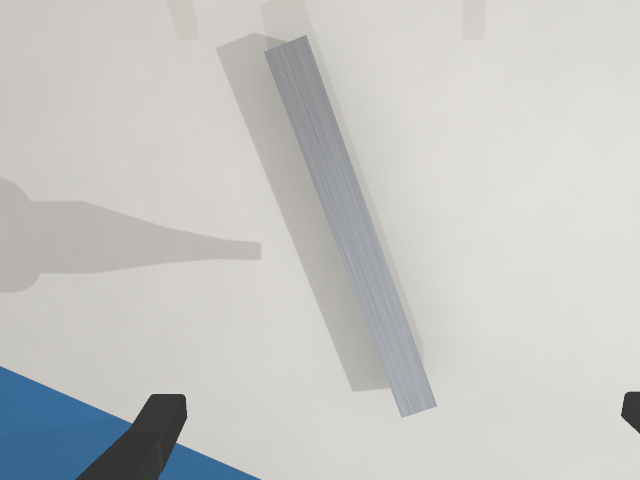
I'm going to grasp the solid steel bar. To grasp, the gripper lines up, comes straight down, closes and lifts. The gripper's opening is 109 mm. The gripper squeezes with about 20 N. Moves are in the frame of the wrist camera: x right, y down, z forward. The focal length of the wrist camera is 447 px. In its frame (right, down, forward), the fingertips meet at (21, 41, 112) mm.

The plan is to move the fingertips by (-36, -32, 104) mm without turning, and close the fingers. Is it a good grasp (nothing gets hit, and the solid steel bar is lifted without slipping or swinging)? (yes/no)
yes
